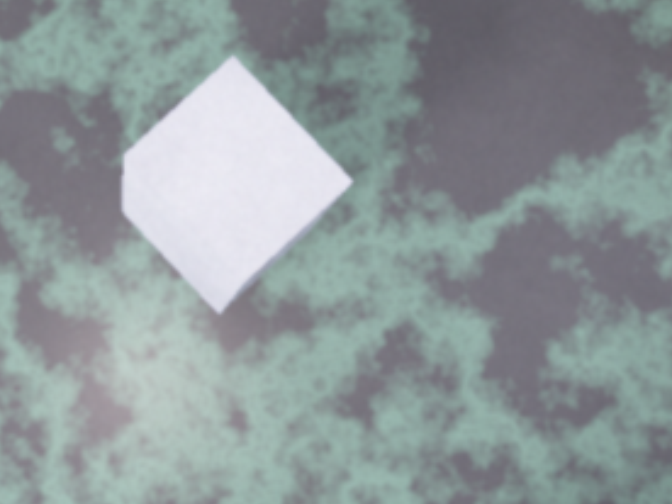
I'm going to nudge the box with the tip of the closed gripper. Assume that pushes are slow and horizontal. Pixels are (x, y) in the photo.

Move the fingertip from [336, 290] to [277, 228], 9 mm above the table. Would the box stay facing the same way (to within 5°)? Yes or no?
No
